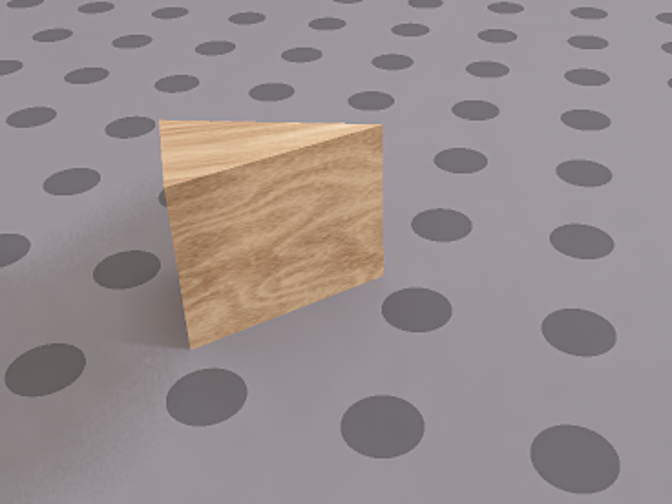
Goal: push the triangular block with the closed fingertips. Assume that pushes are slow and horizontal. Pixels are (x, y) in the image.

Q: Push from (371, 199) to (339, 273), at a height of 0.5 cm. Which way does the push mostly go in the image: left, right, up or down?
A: down

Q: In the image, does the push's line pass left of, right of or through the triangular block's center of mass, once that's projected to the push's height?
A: Right of it

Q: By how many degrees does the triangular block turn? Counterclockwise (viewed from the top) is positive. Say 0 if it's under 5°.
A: -49
